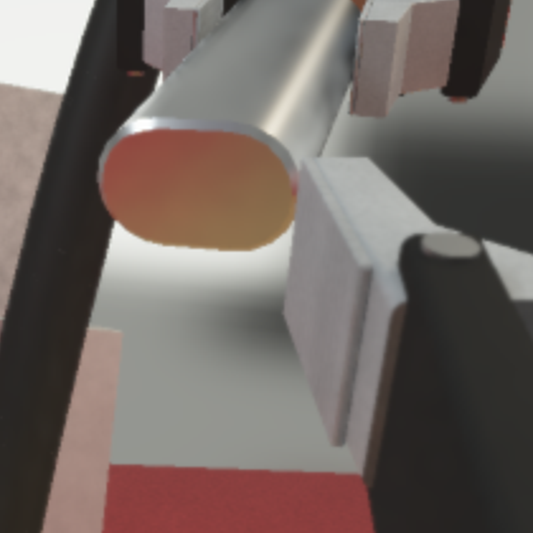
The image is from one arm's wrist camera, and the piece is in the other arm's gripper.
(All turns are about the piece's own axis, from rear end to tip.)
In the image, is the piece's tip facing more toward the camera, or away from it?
toward
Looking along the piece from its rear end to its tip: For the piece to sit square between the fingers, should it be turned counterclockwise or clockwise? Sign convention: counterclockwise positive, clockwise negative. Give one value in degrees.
3
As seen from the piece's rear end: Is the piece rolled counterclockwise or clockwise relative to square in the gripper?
clockwise
